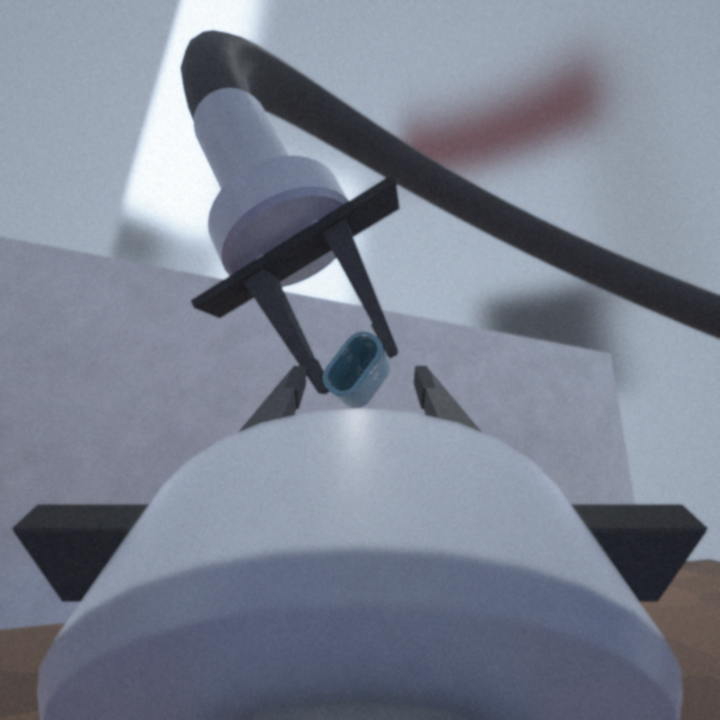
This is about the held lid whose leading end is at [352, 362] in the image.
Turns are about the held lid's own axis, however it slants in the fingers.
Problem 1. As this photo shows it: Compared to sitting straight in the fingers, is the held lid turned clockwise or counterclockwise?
Counterclockwise
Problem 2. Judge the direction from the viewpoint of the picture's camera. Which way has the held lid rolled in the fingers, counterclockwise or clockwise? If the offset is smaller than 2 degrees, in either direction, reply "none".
Counterclockwise
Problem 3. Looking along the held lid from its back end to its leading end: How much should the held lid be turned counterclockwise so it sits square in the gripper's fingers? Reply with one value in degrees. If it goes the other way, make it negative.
28
